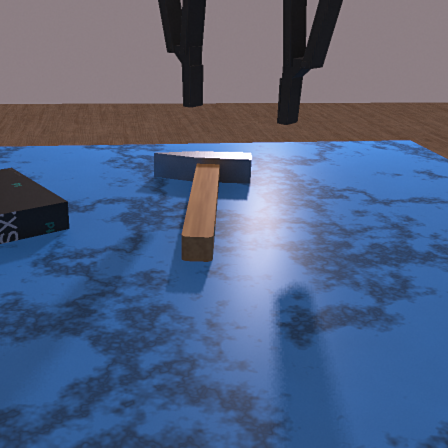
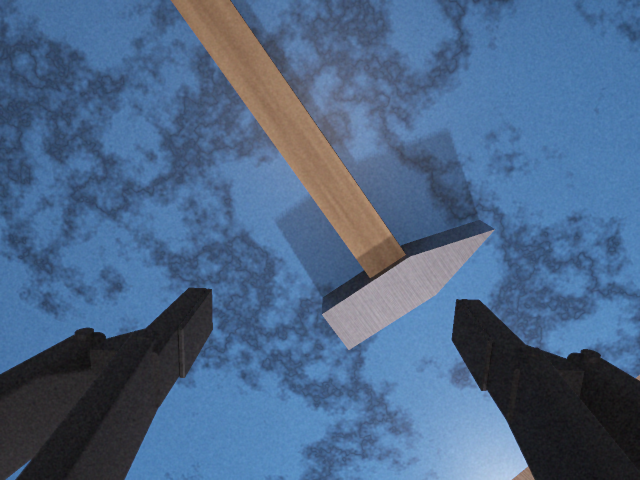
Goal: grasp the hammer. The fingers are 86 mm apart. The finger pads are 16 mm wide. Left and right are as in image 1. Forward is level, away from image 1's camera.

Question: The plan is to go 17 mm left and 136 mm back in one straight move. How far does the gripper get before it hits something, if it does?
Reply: All the way
